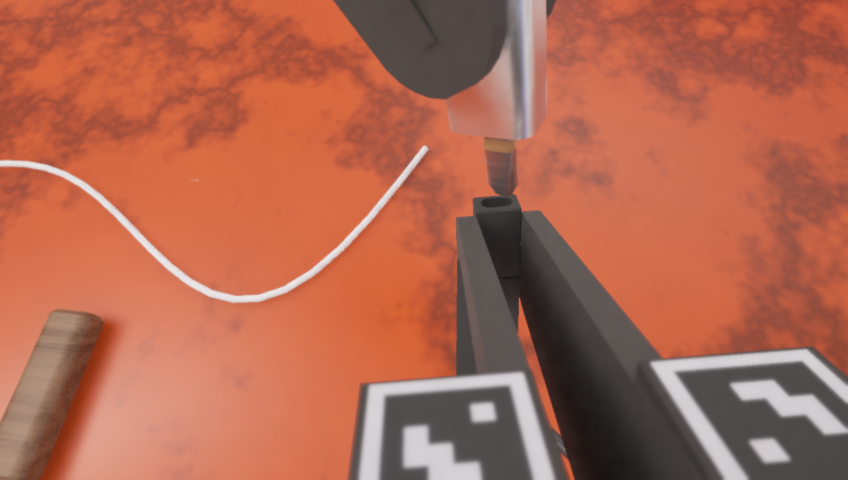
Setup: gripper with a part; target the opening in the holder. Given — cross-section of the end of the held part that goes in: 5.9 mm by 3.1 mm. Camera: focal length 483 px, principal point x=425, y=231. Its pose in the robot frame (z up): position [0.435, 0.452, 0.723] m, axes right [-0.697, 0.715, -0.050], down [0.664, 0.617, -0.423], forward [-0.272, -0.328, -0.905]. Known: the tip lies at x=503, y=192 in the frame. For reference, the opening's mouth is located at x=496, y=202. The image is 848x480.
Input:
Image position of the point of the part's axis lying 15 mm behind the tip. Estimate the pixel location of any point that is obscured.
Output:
x=498, y=125
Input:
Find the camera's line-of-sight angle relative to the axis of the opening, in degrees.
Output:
61
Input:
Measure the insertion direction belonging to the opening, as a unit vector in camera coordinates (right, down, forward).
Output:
[0.08, 0.84, 0.53]
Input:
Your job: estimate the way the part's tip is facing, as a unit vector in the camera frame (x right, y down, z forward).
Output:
[0.18, 0.73, 0.66]
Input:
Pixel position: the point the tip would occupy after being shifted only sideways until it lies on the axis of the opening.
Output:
x=496, y=182
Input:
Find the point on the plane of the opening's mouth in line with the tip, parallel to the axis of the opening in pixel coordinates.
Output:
x=503, y=212
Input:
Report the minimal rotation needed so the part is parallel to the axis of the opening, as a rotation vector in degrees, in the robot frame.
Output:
[4, -10, -3]
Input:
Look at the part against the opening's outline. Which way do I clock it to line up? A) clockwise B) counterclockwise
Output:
B
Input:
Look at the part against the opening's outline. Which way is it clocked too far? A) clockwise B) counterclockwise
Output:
A
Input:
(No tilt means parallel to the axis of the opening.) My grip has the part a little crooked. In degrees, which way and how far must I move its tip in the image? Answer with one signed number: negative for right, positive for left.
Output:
4°
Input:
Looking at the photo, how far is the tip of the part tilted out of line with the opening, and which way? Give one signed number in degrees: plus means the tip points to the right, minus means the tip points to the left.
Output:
4°
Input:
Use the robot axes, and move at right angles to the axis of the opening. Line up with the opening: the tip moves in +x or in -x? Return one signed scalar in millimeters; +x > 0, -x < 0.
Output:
-1.9
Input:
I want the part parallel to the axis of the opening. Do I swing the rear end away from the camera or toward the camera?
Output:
Away
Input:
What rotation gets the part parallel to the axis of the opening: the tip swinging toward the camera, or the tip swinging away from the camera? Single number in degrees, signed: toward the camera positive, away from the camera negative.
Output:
+11
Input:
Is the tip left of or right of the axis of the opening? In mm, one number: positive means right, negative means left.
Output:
+1.5
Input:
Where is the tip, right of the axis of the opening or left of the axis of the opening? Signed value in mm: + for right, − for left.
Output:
+1.5
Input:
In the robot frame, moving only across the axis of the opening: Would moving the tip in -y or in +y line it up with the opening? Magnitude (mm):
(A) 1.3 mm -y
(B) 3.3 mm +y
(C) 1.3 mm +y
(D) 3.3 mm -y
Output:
D
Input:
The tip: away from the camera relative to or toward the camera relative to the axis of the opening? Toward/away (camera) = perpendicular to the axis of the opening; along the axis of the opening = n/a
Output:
Toward
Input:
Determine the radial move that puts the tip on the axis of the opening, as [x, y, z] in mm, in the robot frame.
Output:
[-1.9, -3.3, -2.4]
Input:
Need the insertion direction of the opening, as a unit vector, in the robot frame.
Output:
[0.36, 0.40, -0.84]
